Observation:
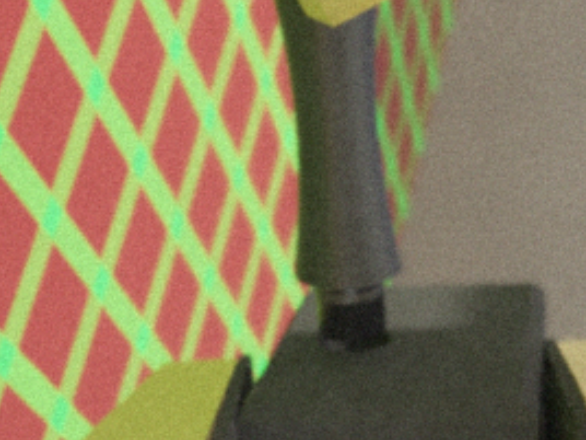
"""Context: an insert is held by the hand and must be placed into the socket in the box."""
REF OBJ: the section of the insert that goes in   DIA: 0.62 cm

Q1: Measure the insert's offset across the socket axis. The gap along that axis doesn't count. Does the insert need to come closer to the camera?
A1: No.
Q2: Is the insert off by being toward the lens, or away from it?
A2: Toward the lens, 3.6 mm.
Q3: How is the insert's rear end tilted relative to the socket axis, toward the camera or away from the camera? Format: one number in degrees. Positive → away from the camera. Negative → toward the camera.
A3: -3.5
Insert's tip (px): [352, 329]
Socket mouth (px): [355, 338]
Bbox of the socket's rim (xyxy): [319, 326, 391, 351]
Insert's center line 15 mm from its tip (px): [340, 171]
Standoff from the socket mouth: 2.1 mm
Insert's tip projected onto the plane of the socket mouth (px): [354, 351]
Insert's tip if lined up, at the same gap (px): [353, 317]
